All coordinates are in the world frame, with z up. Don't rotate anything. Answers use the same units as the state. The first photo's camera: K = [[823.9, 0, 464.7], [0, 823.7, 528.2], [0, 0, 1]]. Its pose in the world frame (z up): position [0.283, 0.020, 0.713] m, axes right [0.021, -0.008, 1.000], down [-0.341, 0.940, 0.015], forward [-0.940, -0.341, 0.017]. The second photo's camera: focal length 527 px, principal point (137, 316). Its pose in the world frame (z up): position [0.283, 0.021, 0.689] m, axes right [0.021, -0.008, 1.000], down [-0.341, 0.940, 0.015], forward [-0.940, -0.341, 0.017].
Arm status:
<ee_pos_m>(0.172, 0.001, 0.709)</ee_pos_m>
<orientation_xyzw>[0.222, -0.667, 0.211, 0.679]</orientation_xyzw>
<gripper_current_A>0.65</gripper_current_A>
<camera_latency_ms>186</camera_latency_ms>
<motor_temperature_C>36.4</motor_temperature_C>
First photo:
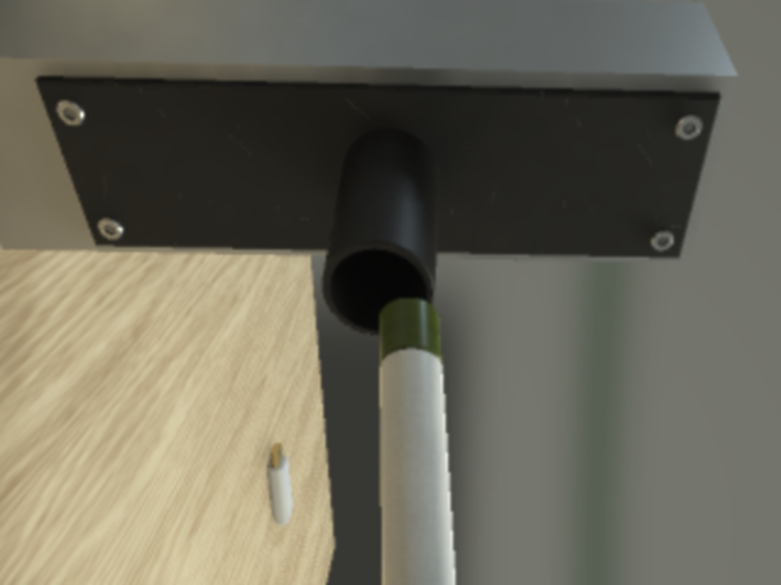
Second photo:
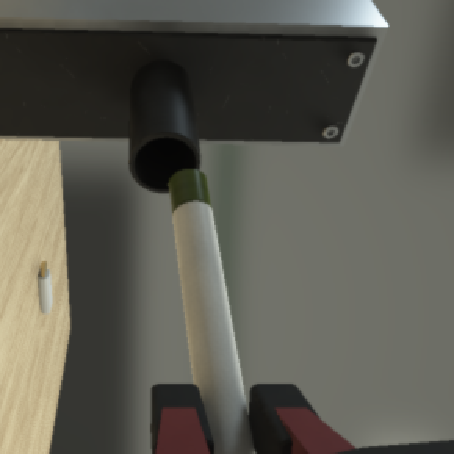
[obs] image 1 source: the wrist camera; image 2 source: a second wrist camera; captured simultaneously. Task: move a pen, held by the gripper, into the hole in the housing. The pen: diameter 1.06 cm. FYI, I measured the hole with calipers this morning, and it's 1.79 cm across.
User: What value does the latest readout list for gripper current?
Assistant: 0.65 A
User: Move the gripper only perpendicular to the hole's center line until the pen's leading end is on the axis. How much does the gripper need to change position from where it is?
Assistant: (0.000, 0.000, -0.006)
